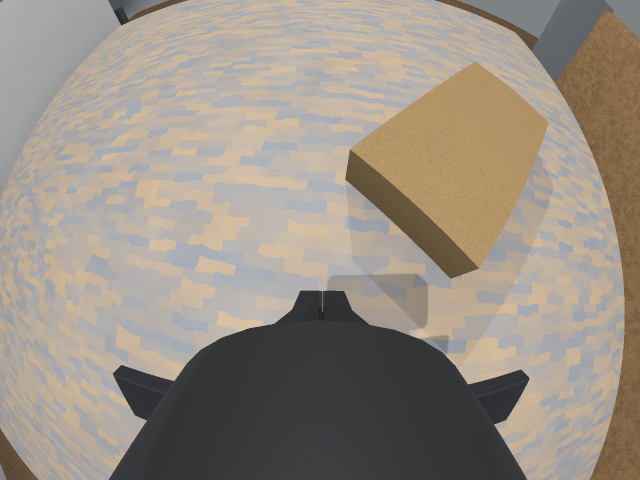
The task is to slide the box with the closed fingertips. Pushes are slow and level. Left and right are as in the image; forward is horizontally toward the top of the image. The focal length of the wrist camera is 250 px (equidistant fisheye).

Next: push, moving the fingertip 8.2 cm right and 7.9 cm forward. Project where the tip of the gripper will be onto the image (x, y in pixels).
(441, 180)

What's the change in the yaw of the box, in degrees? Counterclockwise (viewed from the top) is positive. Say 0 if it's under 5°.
0
